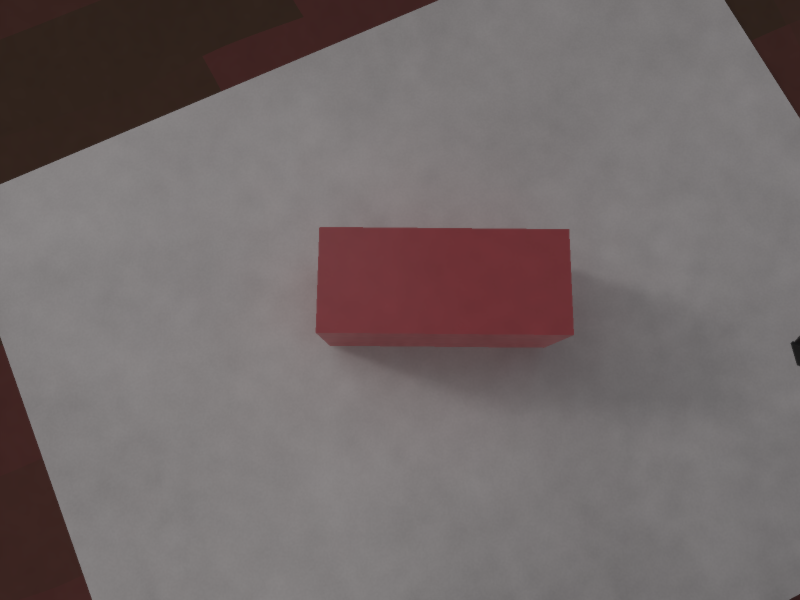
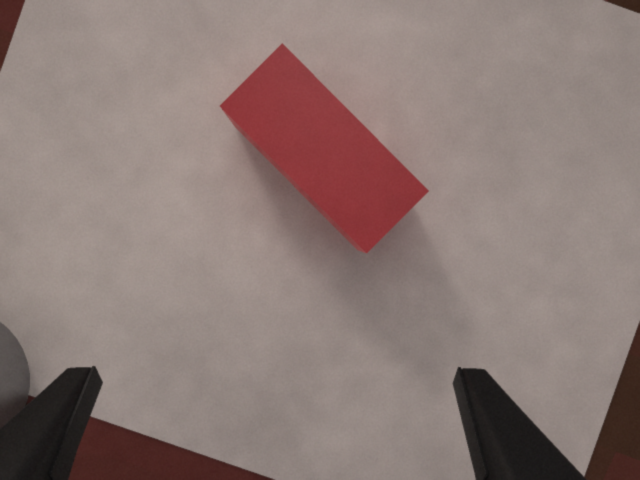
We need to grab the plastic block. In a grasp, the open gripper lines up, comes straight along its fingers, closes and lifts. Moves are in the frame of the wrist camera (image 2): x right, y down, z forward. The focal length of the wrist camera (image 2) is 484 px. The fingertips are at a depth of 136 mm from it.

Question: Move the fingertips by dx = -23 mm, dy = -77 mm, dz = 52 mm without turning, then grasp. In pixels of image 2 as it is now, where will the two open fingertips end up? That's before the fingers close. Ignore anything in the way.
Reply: (100, 139) and (358, 141)

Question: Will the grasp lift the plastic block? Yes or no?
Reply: No

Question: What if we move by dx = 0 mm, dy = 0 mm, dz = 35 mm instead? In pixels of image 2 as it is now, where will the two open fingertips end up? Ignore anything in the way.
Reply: (144, 346) and (427, 347)

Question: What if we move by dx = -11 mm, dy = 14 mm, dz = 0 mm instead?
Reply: (61, 422) and (416, 423)

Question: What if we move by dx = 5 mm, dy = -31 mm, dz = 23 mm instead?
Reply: (146, 259) and (451, 260)

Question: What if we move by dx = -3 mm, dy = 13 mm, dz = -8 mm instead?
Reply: (72, 432) and (452, 433)

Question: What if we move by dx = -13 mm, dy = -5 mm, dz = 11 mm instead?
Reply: (72, 348) and (400, 349)

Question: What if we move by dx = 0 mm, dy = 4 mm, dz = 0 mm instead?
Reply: (99, 387) and (454, 388)
